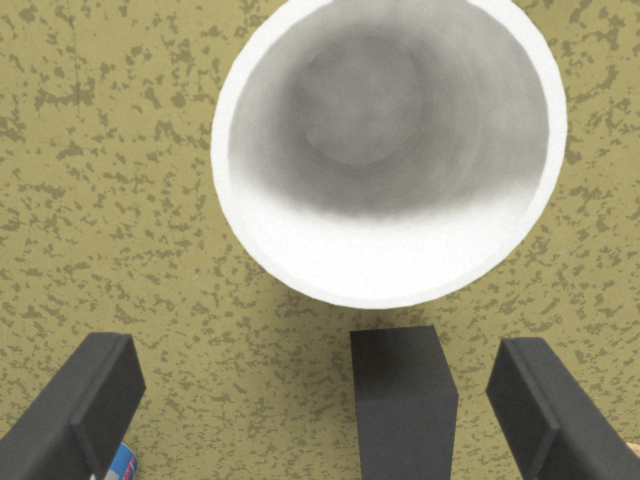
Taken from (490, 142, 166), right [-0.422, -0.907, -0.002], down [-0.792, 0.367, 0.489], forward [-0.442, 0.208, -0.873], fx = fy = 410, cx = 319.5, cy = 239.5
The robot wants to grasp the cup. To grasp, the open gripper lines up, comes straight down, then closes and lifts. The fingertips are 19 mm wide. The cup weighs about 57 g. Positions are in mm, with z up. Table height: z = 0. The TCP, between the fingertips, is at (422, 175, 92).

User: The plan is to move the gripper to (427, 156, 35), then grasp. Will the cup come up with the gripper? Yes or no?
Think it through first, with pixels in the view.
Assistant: Open fingertips: (239, 214) and (485, 217)
Their height above the table: 35 mm
Way in: clear.
The fingers overlap it by 43 mm from their tips.
They meet a corner or a slope.
That's too steep for friction to hold.
Answer: No

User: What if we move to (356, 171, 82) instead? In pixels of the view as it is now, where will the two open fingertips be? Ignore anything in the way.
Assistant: (282, 463) and (540, 466)

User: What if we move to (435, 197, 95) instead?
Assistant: (24, 360) and (390, 365)

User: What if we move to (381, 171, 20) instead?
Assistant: (267, 297) and (464, 299)

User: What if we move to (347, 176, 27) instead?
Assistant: (291, 364) and (477, 366)

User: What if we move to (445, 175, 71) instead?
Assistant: (117, 244) and (443, 248)

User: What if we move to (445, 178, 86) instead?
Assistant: (81, 277) and (449, 282)

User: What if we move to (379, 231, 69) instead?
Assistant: (111, 437) and (346, 439)
